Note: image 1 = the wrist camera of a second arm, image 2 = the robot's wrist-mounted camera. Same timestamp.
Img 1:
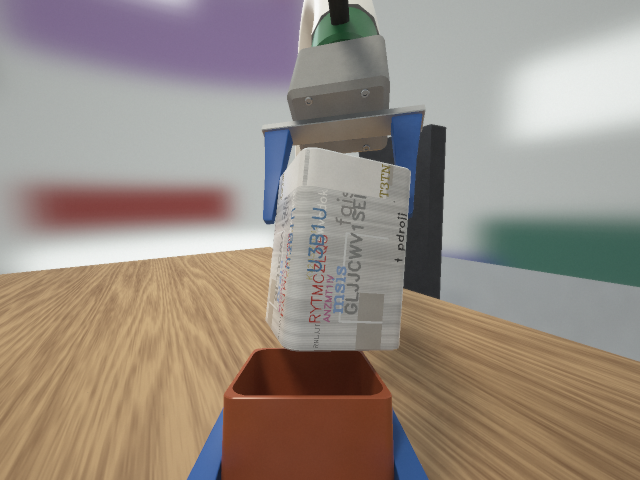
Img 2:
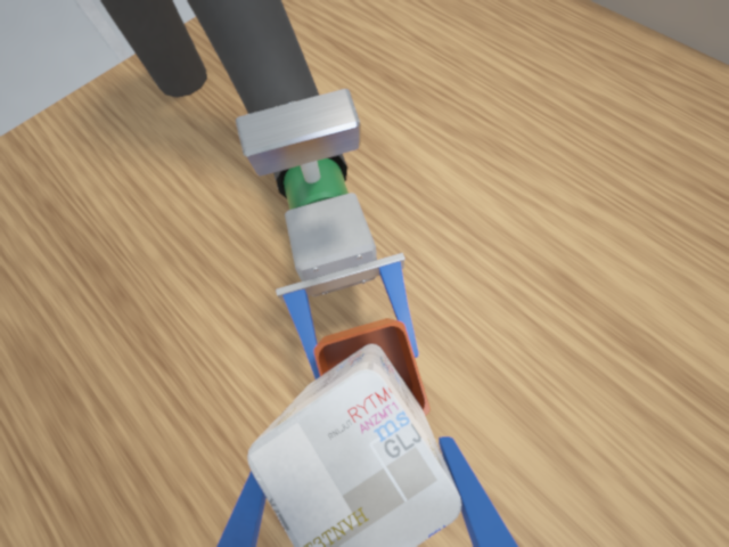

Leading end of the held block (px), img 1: [325, 332]
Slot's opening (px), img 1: [307, 366]
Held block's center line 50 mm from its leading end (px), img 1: [333, 232]
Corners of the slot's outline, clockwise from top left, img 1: [257, 348], [358, 348], [388, 395], [226, 395]
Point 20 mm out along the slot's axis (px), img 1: [307, 321]
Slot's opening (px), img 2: [371, 379]
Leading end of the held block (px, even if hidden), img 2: [363, 404]
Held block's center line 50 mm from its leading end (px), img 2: [356, 441]
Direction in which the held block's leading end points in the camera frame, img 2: [0.09, 0.11, 0.99]
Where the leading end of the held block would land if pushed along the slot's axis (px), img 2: [362, 397]
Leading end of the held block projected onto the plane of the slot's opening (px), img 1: [325, 360]
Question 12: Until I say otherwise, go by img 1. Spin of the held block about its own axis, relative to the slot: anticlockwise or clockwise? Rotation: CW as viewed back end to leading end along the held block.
Anticlockwise
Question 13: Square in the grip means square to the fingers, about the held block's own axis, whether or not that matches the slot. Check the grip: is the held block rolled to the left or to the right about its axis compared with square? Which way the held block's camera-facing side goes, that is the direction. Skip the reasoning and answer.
Right
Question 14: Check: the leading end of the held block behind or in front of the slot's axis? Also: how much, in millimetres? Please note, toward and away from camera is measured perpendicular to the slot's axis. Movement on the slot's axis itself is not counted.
Behind, 9.2 mm
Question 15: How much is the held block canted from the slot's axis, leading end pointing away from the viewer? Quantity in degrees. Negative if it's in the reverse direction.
2
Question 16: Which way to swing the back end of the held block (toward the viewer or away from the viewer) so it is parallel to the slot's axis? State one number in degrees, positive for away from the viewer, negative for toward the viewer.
2
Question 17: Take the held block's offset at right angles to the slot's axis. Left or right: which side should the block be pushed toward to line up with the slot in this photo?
left
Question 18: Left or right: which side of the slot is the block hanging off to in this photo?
right
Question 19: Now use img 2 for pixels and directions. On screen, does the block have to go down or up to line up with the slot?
Up
